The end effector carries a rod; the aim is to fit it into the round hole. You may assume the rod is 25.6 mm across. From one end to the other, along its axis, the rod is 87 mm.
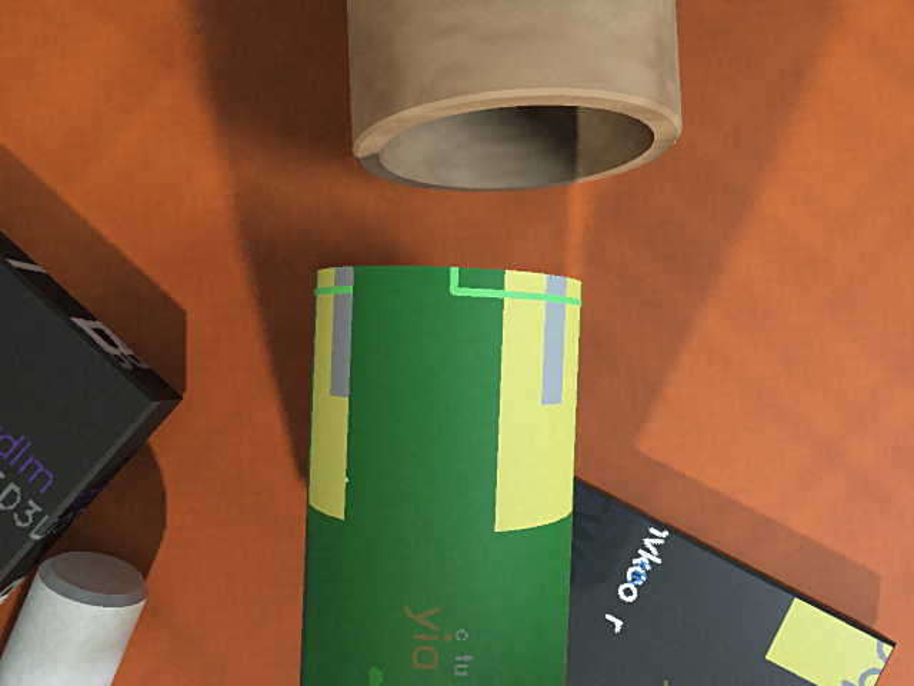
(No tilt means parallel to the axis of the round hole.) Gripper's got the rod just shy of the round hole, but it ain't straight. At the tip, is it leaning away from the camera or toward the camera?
Toward
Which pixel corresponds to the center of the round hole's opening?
[514, 154]
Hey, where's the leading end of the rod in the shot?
[449, 280]
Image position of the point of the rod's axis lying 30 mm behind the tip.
[436, 586]
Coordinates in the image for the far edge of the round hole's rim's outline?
[510, 187]
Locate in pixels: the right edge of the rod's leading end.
[580, 284]
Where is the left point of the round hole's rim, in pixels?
[380, 161]
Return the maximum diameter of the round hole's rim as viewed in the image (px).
275 px
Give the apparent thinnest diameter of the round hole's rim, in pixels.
80 px
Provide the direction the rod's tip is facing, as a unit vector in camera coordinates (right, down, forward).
[0.04, -1.00, -0.01]
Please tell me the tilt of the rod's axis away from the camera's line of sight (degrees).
85°
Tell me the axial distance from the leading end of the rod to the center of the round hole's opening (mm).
11.8 mm
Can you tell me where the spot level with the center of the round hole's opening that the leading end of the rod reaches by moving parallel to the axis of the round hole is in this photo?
[443, 159]
